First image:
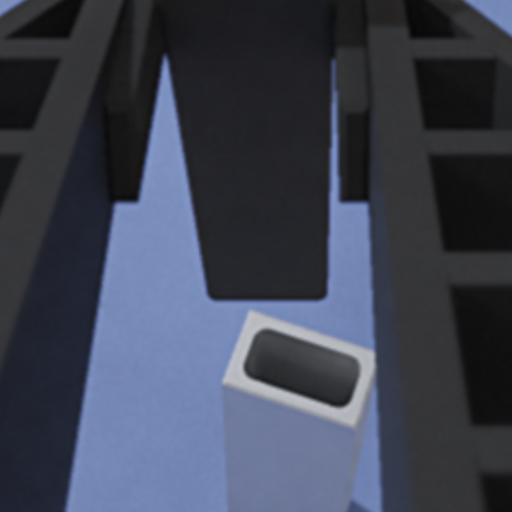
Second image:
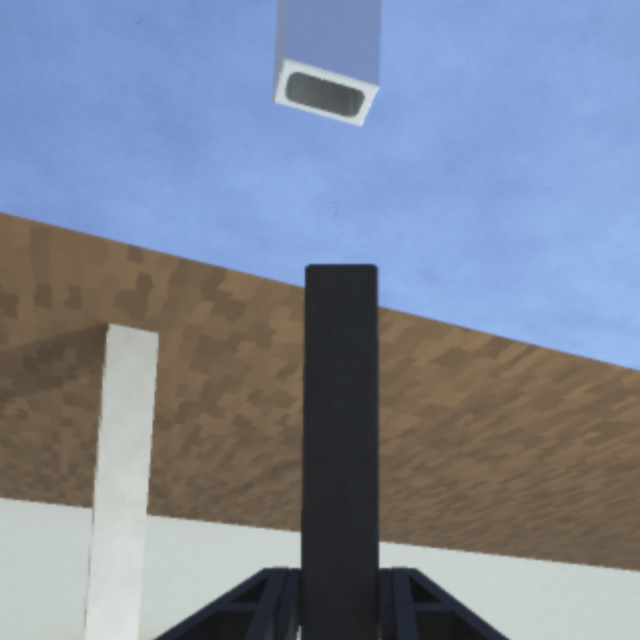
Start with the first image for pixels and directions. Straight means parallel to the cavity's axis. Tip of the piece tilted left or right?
Right

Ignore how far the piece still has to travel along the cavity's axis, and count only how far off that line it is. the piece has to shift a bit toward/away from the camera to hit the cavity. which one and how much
away, 3 mm

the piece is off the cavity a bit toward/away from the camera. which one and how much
toward, 3 mm

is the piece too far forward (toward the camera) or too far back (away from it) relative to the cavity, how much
too far forward, 3 mm

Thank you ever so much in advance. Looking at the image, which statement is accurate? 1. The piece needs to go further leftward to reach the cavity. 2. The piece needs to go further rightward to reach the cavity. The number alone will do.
2

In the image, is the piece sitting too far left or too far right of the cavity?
Left

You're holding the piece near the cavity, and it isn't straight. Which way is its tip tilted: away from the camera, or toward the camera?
away

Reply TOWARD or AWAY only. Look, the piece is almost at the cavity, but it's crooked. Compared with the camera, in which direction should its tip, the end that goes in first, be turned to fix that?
TOWARD

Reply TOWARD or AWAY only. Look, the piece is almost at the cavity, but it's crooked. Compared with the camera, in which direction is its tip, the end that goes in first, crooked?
AWAY

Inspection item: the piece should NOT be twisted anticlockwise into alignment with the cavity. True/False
True

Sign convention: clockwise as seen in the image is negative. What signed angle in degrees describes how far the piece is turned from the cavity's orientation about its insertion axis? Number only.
19
